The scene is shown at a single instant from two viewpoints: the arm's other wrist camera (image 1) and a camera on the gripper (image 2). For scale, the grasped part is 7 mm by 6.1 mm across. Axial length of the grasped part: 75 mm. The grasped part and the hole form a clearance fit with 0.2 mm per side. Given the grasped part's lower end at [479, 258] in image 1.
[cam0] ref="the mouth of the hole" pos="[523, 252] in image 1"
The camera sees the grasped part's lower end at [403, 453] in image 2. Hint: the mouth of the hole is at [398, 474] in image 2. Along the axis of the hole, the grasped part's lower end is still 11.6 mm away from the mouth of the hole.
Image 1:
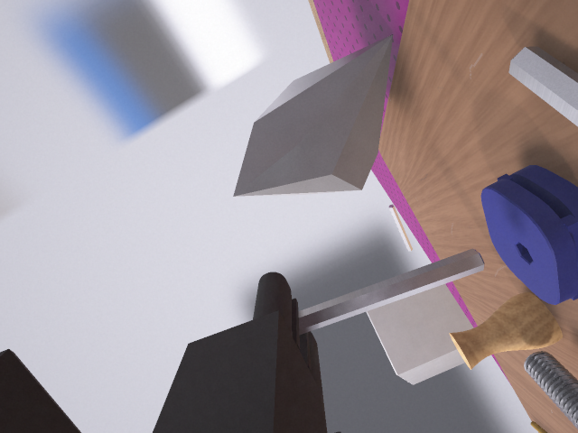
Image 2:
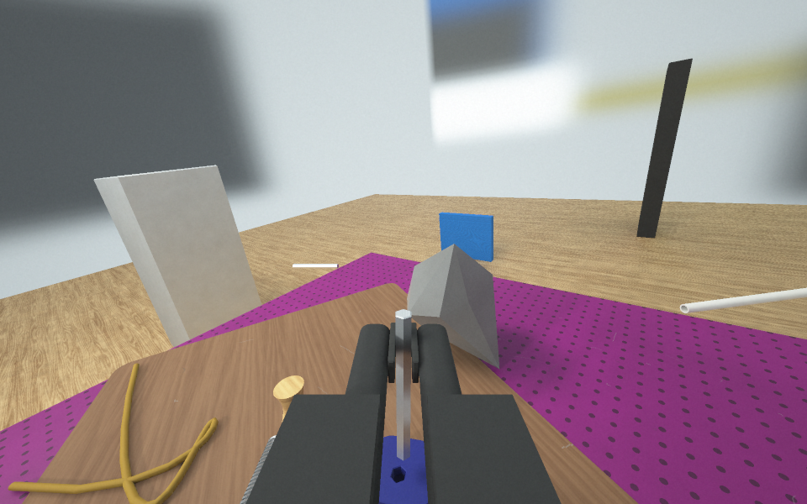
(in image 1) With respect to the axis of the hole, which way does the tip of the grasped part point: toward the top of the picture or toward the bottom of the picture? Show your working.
Tip at [479, 258]
50 mm back along its center line: [323, 314]
If it were straight, that would be at [331, 328]
The difference has a component of 15.8 px toward the top of the picture
At about 3.28 px/mm, that's 15.8 / 3.28 = 4.8 mm
Its back end leans asin(4.8 / 50) = 6° that way, so its tip points toward the bottom of the picture
Answer: down
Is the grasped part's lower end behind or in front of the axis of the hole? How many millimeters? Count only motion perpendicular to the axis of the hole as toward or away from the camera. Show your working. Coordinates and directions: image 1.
Image 1: tip at [479, 258], hole at [523, 252]
Image 2: tip at [403, 453], hole at [398, 474]
Let g be the gap along the axis, d the offset away from image 1's camera, and s the offset downward in image 1
s ≈ -3.7 mm
In image 1 it looks 10.6 mm out along the axis: 0.95 g + 0.32 d + 0.01 s = 10.6
In image 2 it looks 6.8 mm out along the axis: 0.54 g + 0.76 d - 0.37 s = 6.8
Solving: g = 11.6 mm, d = -1.1 mm
Answer: in front, 1.1 mm
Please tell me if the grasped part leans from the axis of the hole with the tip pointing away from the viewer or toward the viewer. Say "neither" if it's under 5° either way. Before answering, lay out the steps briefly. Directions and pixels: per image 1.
If it were straight, the grasped part would be seen about 76° from end-on
It's seen about 74° from end-on
Its back end leans 76 - 74 = 2° toward the viewer, so its tip points away from the viewer
Answer: neither
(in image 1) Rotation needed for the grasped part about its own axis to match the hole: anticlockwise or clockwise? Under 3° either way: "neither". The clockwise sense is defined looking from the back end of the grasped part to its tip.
clockwise
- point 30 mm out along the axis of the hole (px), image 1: [428, 296]
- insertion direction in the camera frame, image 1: [0.87, -0.47, -0.14]
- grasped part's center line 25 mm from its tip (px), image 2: [403, 413]
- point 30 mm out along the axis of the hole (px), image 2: [390, 428]
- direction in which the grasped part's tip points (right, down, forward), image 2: [0.00, 0.94, 0.33]
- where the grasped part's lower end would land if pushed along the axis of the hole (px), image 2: [406, 470]
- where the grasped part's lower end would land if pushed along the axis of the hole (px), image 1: [516, 241]
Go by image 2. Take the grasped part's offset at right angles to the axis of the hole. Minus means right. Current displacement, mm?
-3.8 mm
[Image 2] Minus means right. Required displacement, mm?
3.8 mm
